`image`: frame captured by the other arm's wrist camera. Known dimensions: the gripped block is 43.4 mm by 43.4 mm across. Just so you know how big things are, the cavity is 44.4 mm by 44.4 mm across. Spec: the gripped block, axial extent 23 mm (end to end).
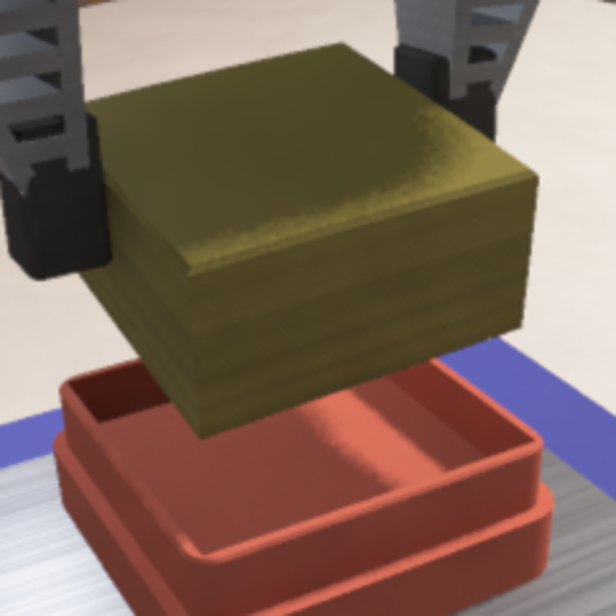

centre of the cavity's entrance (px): (289, 409)
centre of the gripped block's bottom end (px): (282, 292)
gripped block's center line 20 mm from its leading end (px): (279, 153)
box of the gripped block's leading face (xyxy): [71, 184, 513, 439]
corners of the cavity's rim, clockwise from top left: (66, 382), (351, 303), (536, 440), (202, 556)
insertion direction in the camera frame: [0.06, 0.85, 0.53]
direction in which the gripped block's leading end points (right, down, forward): [0.04, 0.75, 0.66]
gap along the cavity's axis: 12 mm
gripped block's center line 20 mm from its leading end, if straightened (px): (275, 143)
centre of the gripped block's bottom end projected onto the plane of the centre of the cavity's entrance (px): (286, 377)

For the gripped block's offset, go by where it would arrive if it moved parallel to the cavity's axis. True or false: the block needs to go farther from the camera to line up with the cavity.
False

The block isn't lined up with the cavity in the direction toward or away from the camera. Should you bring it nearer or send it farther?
Nearer

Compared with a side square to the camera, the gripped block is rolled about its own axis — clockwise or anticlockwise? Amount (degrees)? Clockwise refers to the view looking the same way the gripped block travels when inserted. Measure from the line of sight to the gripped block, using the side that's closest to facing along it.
anticlockwise, 27.4°

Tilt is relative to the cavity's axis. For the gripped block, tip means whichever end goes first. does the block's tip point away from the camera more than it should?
yes

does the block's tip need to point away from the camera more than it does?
no
